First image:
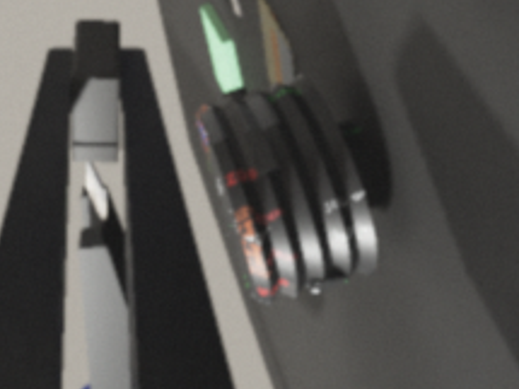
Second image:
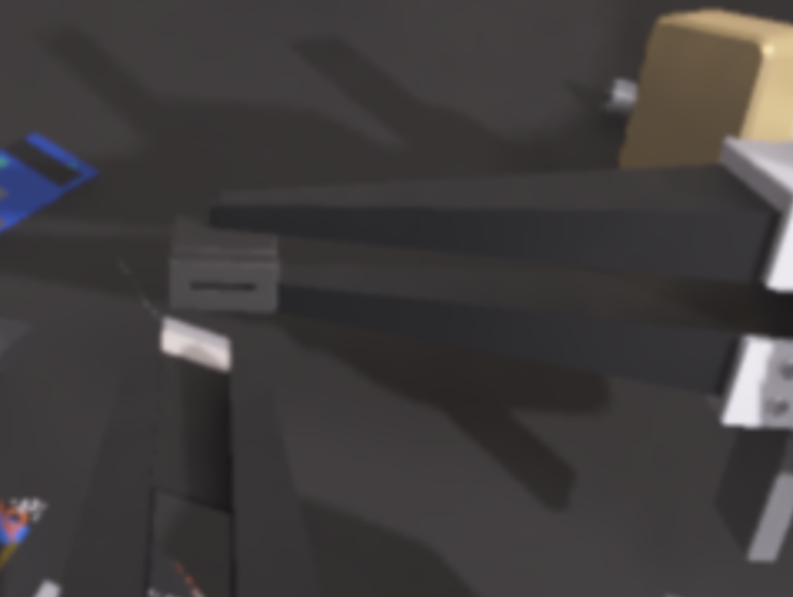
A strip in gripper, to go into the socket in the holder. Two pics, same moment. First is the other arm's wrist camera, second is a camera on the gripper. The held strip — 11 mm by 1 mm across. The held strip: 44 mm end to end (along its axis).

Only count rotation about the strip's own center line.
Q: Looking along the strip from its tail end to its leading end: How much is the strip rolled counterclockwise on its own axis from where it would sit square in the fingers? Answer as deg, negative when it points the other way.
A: -21
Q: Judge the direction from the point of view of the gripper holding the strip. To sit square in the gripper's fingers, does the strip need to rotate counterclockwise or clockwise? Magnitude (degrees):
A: Counterclockwise, 21°
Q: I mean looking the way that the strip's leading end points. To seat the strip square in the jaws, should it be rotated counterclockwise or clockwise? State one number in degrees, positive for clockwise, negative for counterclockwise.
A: -21
